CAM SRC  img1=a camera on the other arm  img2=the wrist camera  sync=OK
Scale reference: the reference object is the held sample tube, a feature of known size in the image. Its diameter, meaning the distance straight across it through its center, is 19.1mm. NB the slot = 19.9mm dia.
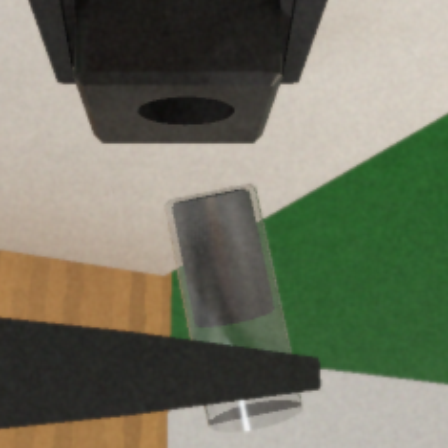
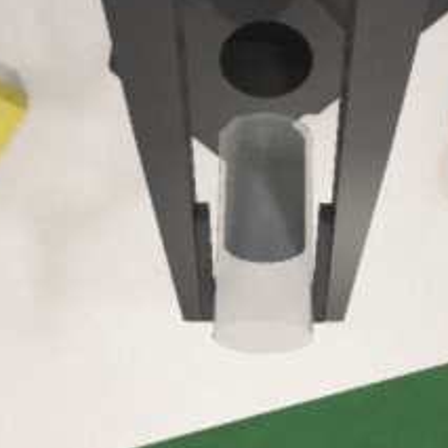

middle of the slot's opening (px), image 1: [186, 111]
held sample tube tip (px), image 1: [209, 191]
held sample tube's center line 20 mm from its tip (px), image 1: [229, 290]
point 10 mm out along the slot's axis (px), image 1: [186, 159]
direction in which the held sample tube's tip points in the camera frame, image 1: [-0.20, -0.97, 0.14]
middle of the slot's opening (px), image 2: [266, 61]
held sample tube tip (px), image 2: [266, 134]
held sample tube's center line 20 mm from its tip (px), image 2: [264, 222]
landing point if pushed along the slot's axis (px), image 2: [266, 84]
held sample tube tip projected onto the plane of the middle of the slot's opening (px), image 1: [208, 117]

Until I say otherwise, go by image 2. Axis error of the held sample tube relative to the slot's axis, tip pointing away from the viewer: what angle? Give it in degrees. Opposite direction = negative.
-16

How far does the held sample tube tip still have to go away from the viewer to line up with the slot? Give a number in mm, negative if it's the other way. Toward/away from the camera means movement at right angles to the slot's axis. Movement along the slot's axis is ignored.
-6.2

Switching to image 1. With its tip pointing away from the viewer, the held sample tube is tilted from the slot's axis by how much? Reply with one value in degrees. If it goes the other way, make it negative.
-12

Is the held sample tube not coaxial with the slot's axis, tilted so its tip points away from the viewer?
no

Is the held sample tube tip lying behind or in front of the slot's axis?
behind

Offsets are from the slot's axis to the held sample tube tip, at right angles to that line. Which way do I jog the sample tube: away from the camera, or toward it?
toward
